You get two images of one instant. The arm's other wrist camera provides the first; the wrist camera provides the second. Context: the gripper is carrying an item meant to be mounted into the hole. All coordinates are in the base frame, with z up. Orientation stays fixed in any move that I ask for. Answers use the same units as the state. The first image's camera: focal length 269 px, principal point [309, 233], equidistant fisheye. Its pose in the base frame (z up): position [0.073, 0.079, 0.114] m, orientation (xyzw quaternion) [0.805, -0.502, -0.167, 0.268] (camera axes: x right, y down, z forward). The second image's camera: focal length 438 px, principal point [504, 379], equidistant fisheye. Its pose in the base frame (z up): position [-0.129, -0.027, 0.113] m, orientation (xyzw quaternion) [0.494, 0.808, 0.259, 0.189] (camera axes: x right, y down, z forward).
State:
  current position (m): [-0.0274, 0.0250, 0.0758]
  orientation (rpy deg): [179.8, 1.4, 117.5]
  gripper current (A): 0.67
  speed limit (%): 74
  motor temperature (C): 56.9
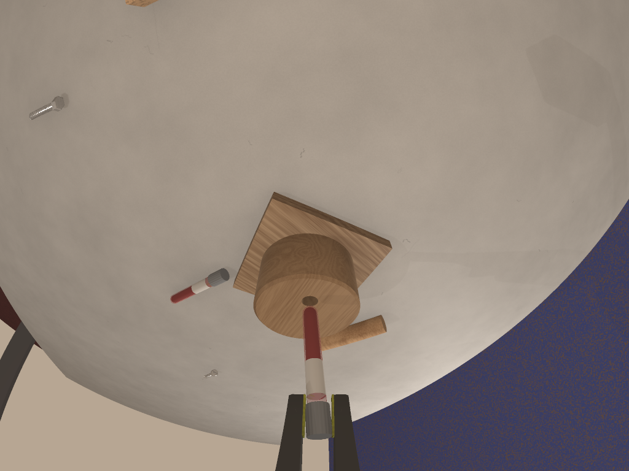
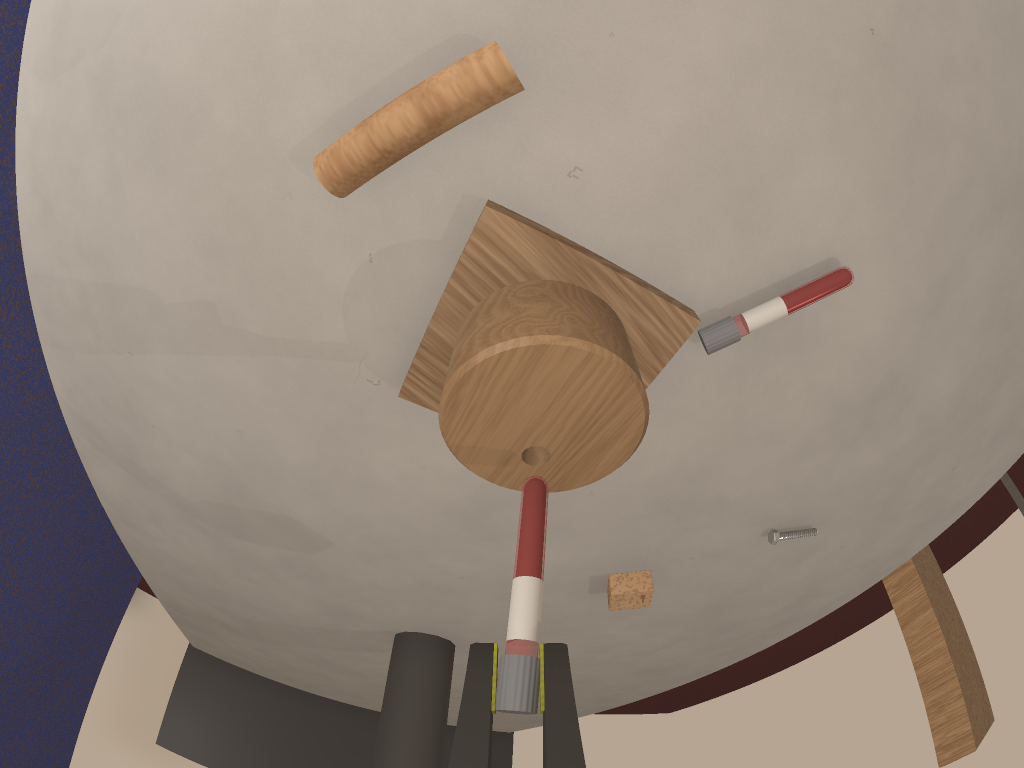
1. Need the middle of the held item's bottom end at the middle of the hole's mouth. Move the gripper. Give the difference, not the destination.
[-0.0025, -0.0014, -0.0069]
